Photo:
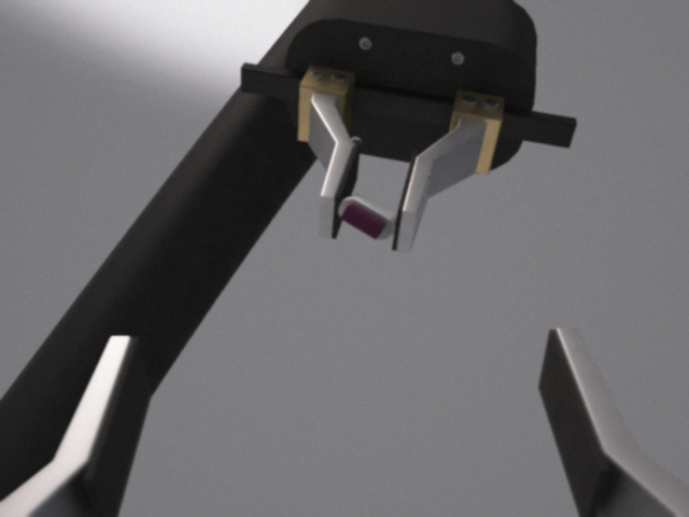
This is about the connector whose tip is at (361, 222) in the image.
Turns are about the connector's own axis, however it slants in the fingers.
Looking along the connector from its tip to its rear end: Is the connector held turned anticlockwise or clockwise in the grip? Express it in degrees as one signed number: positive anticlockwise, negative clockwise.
-20.0
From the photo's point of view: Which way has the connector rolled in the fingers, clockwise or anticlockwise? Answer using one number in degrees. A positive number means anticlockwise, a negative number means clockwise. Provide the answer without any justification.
-20.0
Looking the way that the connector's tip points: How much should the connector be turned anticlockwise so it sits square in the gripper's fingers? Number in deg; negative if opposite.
-20.0
